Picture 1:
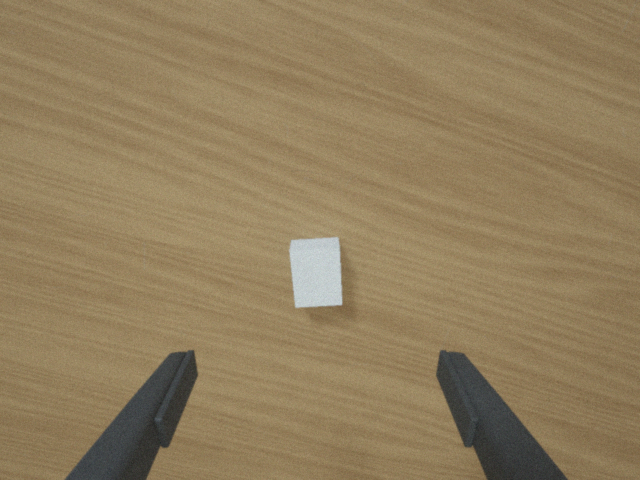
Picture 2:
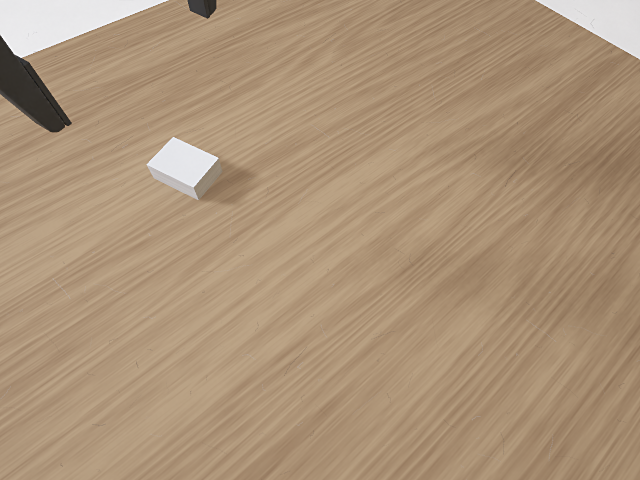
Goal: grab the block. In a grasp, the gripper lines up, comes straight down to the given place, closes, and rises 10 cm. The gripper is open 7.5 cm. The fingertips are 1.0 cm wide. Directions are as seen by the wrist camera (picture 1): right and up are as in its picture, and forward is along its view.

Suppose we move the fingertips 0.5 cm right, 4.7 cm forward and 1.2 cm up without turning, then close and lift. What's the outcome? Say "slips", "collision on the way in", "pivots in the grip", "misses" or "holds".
misses
